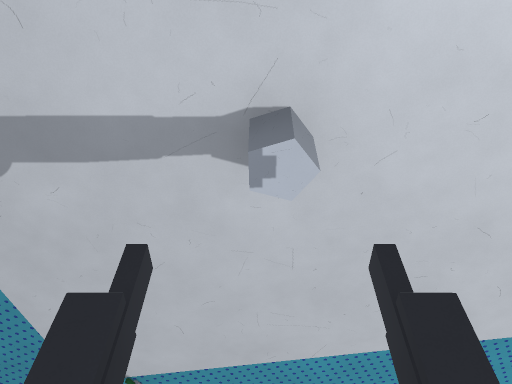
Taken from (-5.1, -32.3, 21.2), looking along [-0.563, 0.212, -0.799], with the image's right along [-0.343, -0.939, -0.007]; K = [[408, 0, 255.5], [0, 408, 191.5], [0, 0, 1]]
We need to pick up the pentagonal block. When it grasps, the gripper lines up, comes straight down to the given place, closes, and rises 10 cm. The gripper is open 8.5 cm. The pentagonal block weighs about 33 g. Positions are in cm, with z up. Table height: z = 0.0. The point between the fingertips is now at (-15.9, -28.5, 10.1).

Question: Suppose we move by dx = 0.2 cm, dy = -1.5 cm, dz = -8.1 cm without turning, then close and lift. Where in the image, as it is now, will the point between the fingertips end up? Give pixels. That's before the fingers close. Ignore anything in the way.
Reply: (285, 136)

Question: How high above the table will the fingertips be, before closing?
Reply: 1.9 cm

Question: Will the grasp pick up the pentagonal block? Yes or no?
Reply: Yes

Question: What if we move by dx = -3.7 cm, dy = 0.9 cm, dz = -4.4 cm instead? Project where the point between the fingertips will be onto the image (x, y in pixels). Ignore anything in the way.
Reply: (267, 246)

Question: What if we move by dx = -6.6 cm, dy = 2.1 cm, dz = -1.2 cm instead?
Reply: (265, 334)

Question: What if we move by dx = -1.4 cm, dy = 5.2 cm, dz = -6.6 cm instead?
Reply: (181, 208)

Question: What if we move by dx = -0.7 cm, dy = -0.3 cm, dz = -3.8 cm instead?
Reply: (271, 204)
